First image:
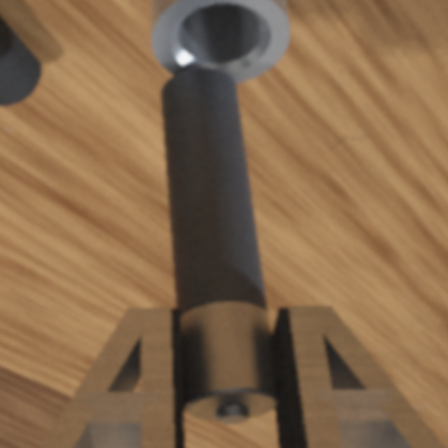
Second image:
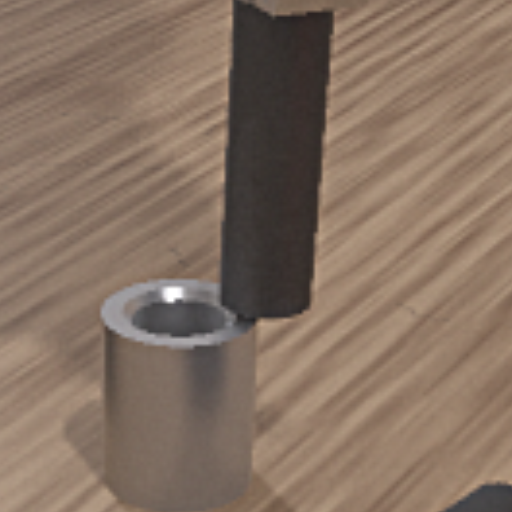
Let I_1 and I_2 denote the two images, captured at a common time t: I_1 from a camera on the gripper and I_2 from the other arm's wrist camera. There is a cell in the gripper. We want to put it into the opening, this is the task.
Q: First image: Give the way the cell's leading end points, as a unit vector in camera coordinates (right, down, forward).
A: [-0.05, -0.83, 0.56]
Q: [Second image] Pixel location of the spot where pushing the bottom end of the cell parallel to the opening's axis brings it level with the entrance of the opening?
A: (264, 307)
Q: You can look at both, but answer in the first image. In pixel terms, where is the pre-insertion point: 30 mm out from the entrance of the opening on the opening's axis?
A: (236, 241)
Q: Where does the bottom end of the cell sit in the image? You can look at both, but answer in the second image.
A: (264, 303)
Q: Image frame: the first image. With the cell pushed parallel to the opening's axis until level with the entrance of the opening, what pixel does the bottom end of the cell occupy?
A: (198, 88)
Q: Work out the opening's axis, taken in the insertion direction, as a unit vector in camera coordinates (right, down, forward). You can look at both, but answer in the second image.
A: [0.01, 0.84, 0.54]
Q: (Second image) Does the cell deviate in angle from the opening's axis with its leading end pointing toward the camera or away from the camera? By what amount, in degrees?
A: toward, 3°
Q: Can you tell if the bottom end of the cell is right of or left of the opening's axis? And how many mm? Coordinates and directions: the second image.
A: right, 9.5 mm
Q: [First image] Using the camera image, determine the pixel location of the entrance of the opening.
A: (220, 40)
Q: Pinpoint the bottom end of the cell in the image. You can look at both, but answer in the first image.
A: (198, 90)
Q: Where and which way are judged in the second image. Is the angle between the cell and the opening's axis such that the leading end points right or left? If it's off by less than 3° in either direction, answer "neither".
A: neither
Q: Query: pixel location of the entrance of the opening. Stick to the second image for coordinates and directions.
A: (180, 311)
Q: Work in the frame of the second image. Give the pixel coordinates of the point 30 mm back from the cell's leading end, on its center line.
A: (281, 34)
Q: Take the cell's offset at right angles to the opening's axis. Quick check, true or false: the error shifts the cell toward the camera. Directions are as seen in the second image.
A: False
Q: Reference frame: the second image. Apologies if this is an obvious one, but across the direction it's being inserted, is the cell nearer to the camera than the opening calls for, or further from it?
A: further
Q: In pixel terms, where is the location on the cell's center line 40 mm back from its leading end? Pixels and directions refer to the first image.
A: (228, 372)
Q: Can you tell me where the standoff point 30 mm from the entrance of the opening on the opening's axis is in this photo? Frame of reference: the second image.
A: (185, 46)
